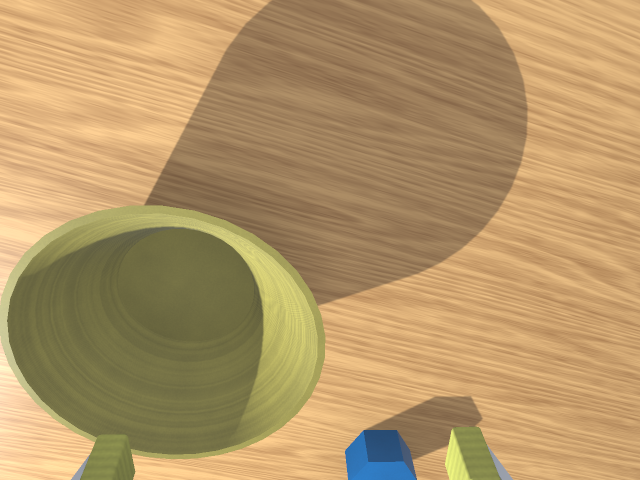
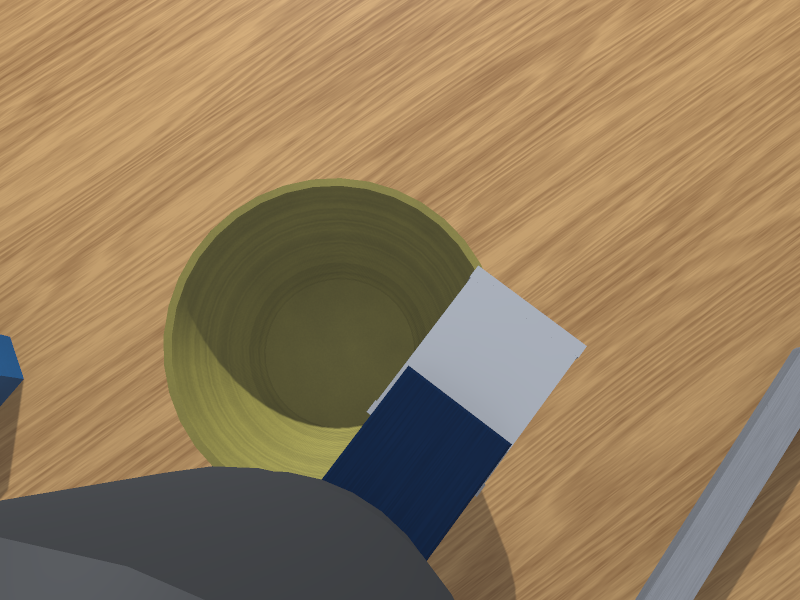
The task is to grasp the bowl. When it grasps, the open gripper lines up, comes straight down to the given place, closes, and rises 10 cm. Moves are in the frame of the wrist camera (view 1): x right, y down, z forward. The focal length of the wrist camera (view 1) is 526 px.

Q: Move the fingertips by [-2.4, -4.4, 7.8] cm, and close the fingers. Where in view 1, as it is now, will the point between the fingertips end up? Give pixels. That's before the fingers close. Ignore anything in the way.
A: [243, 259]

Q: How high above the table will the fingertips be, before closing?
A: 6.3 cm

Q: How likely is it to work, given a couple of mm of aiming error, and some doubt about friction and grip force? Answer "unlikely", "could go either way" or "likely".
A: unlikely

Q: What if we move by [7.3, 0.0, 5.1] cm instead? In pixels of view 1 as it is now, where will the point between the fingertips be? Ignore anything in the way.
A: [512, 390]
